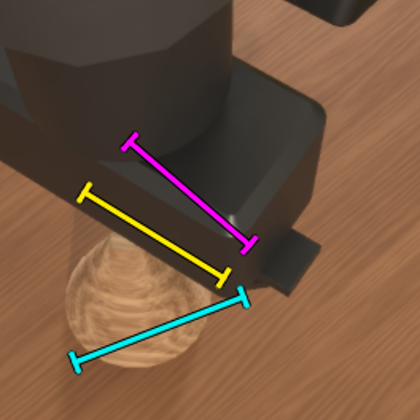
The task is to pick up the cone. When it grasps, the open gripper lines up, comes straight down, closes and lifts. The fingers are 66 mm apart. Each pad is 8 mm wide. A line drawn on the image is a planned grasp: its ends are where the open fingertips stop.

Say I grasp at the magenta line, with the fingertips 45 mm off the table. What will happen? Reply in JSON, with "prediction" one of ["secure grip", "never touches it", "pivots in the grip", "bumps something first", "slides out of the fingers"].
{"prediction": "never touches it"}
